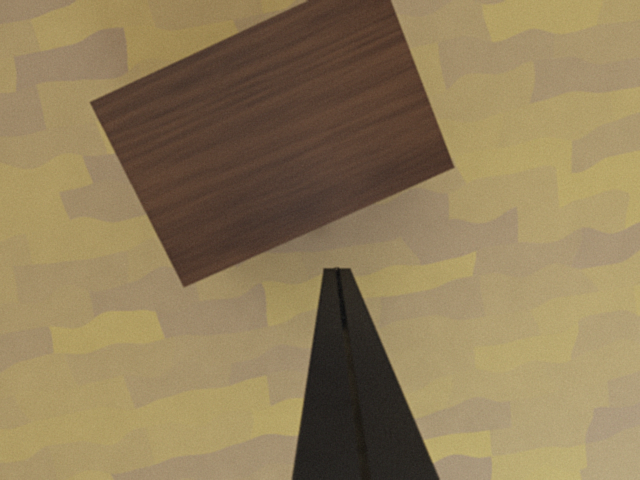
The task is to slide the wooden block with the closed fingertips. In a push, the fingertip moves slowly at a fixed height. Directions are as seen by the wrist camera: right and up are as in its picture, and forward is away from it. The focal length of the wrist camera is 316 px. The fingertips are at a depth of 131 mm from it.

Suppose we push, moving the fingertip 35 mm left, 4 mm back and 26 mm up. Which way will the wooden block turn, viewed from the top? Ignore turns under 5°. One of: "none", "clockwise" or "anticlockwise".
clockwise

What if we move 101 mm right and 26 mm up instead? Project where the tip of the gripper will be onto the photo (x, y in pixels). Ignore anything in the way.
(579, 210)

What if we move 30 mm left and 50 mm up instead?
(263, 151)

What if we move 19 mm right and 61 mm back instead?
(434, 301)
